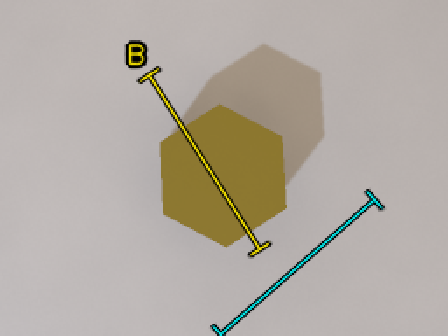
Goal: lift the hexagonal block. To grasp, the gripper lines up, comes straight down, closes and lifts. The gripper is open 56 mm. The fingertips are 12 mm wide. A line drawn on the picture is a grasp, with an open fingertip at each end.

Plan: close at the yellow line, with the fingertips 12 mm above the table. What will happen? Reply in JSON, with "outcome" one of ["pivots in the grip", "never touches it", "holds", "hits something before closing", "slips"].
{"outcome": "holds"}
